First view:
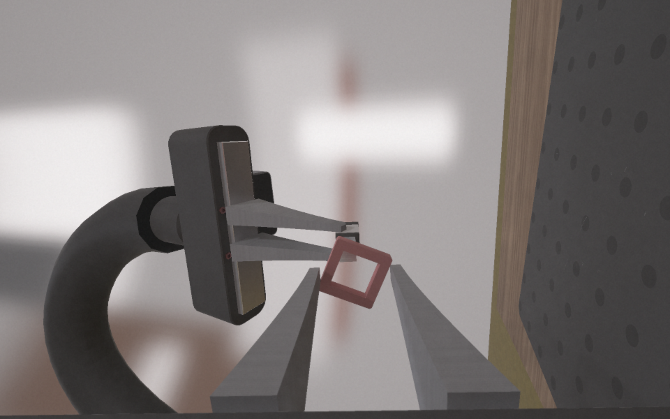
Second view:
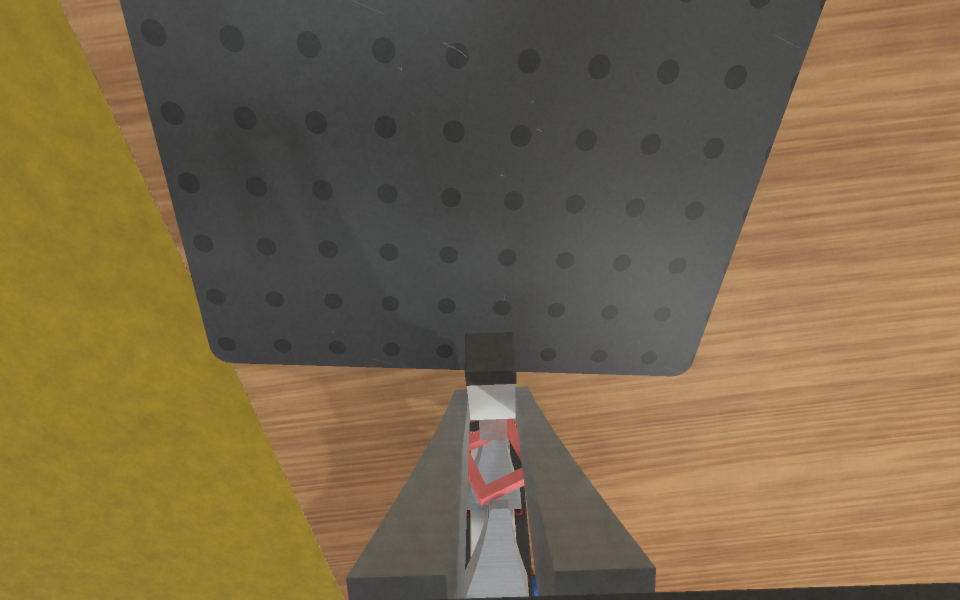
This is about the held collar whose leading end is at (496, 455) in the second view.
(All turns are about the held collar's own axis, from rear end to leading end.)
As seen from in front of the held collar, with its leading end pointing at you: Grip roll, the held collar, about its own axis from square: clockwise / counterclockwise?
Counterclockwise

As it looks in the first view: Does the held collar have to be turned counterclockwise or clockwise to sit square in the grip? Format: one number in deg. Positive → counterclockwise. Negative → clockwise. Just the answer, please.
24

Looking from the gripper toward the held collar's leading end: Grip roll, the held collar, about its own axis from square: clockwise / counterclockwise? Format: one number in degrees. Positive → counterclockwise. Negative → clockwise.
-24
